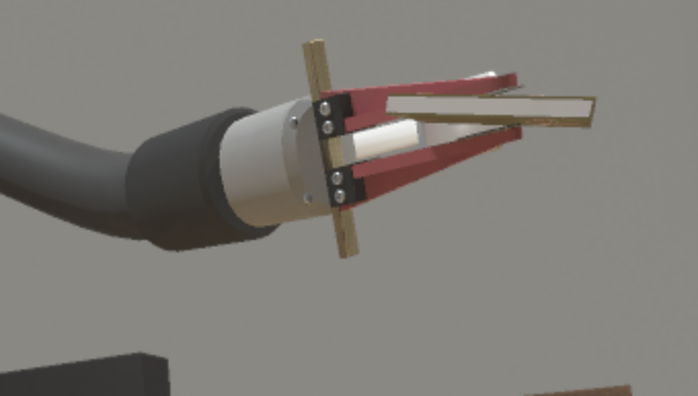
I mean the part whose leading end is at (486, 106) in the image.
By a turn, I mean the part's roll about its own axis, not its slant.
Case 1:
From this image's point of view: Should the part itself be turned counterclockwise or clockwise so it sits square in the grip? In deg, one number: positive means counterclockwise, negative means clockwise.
16
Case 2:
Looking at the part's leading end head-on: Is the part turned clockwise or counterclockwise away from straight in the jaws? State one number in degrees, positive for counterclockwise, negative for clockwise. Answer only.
-16
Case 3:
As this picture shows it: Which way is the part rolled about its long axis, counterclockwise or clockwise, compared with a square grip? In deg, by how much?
clockwise, 16 degrees
